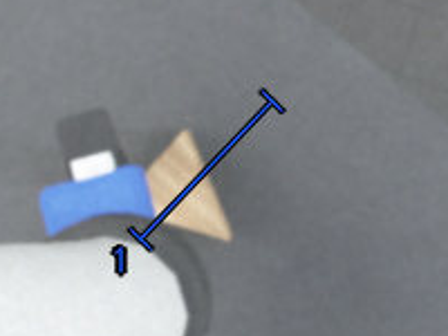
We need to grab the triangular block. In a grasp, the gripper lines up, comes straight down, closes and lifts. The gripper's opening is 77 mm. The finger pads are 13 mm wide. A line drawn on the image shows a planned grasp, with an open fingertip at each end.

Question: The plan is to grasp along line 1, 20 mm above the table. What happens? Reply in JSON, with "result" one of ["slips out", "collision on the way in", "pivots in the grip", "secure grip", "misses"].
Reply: {"result": "secure grip"}
